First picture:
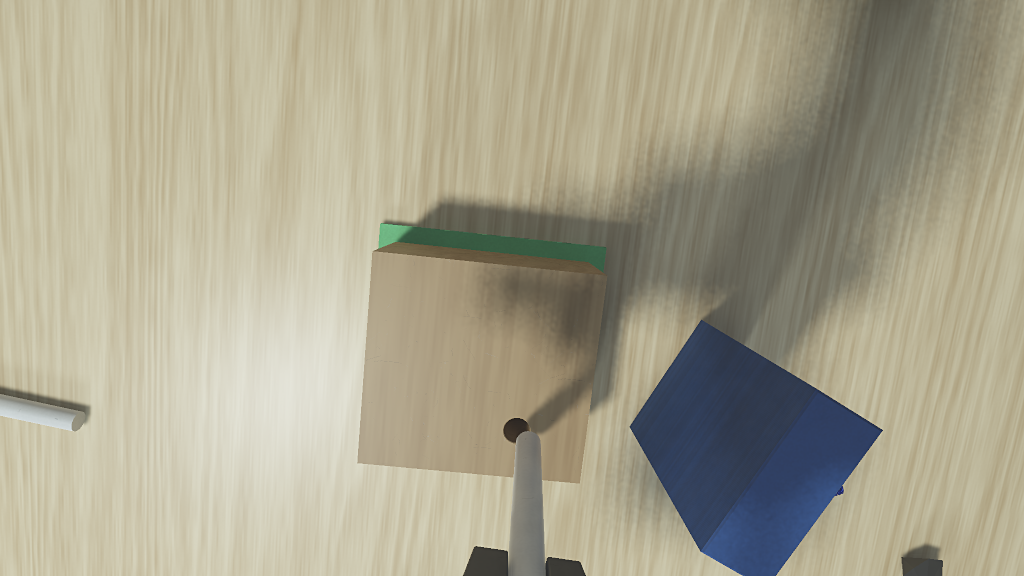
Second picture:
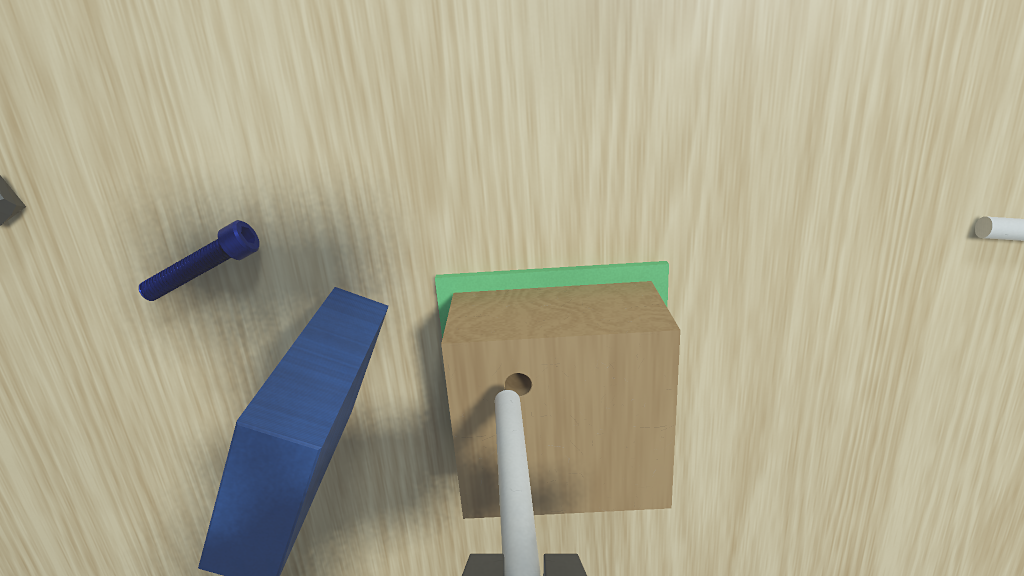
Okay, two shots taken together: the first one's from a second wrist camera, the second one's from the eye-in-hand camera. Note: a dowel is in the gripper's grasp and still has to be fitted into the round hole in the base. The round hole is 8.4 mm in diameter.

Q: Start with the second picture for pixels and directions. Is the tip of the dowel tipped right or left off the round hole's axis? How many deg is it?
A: left, 3°
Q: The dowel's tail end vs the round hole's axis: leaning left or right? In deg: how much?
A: right, 3°
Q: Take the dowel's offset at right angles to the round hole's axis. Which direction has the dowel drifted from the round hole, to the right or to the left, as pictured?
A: It has drifted to the left.
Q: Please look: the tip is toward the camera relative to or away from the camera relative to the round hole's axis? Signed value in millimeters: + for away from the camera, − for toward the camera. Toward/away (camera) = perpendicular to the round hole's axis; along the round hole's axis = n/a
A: 0.1
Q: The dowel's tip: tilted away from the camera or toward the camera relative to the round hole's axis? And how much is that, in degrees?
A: toward, 1°
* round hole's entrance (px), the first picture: x=516, y=430
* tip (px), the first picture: x=528, y=443
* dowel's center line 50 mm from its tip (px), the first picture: x=527, y=529
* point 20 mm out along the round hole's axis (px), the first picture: x=518, y=457
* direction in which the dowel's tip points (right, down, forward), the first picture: [0.03, -0.14, 0.99]
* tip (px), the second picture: x=507, y=400
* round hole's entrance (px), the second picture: x=518, y=385
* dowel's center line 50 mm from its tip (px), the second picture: x=517, y=527
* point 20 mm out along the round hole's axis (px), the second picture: x=518, y=422
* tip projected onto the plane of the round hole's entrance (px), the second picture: x=507, y=385
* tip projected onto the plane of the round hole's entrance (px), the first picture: x=527, y=432
